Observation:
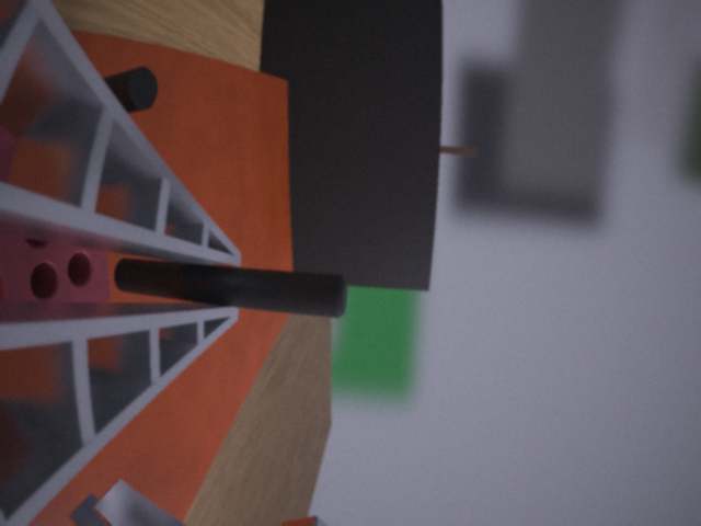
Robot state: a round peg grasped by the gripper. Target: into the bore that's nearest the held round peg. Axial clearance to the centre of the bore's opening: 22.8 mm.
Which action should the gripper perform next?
It's lined up and straight, so slide it straight in.

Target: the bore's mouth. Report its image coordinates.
(80, 269)

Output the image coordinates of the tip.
(122, 274)

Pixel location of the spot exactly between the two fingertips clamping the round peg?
(214, 284)

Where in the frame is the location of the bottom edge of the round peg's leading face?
(121, 288)

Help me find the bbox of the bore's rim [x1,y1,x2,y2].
[68, 252, 91, 285]

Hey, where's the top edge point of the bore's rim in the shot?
(82, 252)

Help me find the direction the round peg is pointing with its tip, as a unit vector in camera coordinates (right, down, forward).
[-0.99, -0.07, 0.10]

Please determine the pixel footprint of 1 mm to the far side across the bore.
2.0

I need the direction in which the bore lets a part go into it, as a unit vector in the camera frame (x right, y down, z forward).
[-0.99, -0.06, 0.10]

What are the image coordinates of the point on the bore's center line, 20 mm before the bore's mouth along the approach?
(116, 273)

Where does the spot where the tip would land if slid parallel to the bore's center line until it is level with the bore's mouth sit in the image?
(80, 269)

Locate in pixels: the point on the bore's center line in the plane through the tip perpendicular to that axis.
(122, 274)
